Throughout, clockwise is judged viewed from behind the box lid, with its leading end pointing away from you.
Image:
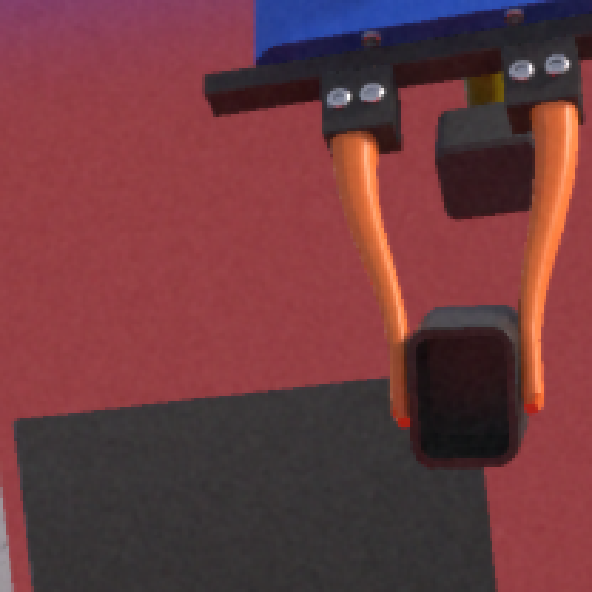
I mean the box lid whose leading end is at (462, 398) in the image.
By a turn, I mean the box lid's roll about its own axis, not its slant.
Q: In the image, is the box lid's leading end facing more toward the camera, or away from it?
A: toward
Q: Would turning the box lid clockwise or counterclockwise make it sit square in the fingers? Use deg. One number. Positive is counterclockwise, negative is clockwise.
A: -5
